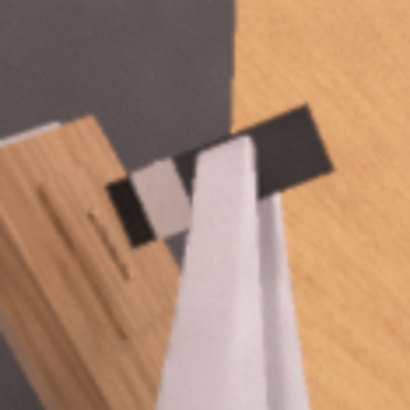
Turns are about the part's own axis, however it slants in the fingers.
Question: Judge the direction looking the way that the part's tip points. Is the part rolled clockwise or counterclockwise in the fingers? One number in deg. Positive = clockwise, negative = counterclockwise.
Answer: 28
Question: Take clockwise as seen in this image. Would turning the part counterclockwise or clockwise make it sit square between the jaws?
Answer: counterclockwise
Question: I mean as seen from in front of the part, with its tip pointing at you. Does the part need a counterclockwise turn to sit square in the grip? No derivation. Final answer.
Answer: no
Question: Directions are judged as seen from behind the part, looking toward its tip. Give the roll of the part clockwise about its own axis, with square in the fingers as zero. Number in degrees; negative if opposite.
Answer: 28
